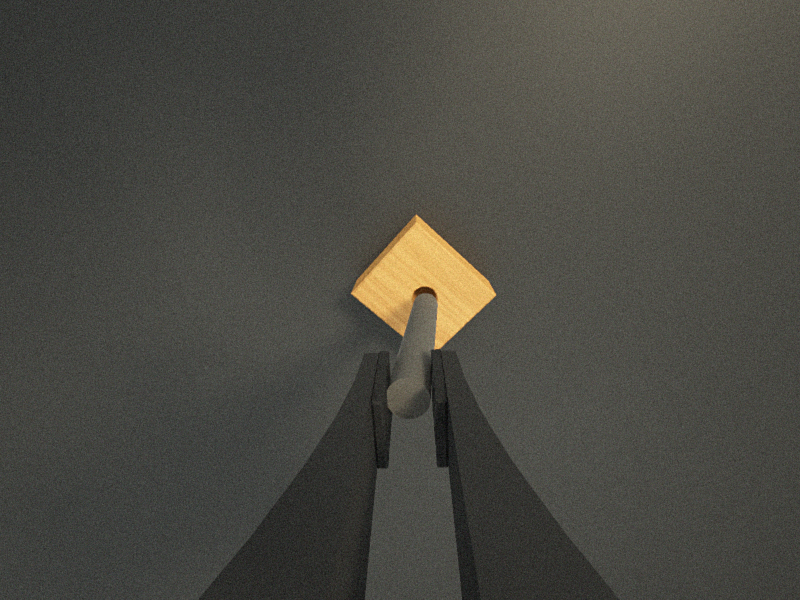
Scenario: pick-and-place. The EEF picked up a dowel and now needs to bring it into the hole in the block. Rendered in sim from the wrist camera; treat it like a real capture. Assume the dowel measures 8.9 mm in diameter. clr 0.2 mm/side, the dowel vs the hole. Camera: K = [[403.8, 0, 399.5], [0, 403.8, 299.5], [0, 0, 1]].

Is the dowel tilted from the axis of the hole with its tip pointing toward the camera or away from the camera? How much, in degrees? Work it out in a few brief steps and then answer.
If it were straight, the dowel would be seen about 21° from end-on
It's seen about 16° from end-on
Its tail end leans 21 - 16 = 5° toward the camera, so its tip points away from the camera
=> Away, 5°
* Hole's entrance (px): (424, 298)
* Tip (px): (425, 305)
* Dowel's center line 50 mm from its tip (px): (415, 359)
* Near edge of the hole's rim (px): (423, 286)
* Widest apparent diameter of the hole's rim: 25 px
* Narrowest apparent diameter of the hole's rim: 23 px
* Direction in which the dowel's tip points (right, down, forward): [0.11, -0.25, 0.96]
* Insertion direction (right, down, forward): [0.03, -0.35, 0.94]
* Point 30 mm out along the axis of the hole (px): (427, 331)
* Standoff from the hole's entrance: 7.1 mm
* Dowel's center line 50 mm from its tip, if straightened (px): (431, 378)
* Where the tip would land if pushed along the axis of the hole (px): (425, 298)
